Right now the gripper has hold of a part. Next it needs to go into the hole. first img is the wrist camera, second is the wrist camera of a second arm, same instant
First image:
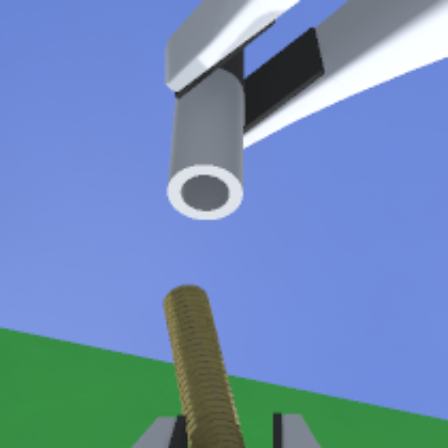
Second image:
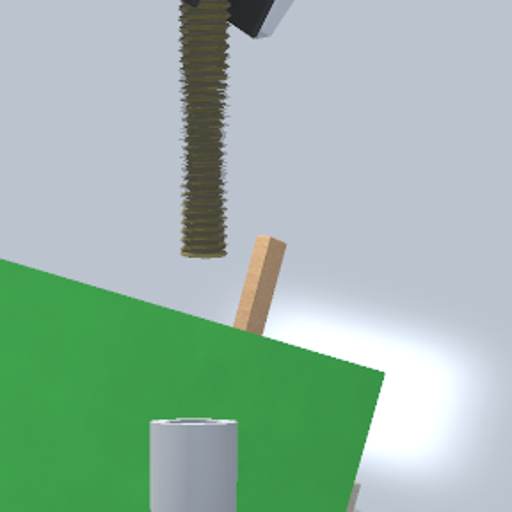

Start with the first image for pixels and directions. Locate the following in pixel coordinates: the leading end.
(186, 301)

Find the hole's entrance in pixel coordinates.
(205, 193)

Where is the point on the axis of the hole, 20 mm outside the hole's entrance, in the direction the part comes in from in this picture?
(201, 271)

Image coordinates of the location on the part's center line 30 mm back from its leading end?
(212, 427)

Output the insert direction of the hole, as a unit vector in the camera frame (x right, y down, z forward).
[-0.03, -0.74, 0.67]

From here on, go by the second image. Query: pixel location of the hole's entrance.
(193, 421)

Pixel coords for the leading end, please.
(203, 255)

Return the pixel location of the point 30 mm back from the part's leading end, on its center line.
(204, 52)

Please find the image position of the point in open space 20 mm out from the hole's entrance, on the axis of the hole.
(193, 298)

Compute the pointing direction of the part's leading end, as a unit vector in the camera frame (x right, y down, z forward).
[-0.02, 0.94, 0.34]

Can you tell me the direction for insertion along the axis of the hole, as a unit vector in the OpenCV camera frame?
[0.00, 1.00, 0.09]

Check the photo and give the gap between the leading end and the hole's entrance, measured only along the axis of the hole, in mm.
27 mm

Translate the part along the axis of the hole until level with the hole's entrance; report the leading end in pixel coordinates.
(203, 420)

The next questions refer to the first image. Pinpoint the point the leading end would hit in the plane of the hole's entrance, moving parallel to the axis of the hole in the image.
(192, 192)

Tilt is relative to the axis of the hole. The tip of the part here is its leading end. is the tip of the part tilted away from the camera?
yes

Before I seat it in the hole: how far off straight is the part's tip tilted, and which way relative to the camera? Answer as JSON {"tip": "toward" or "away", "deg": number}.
{"tip": "away", "deg": 11.2}

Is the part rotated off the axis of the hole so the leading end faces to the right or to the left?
Left

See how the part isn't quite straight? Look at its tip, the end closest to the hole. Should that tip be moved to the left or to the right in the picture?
Right
